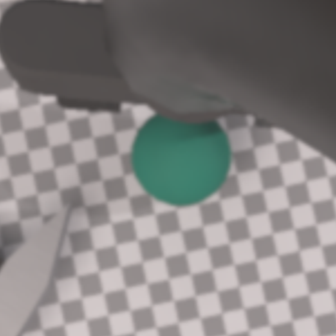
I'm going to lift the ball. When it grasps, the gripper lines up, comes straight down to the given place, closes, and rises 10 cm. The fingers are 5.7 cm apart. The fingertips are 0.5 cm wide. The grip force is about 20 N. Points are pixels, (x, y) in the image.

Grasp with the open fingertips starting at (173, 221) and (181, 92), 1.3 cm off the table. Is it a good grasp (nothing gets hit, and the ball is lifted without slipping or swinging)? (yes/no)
yes
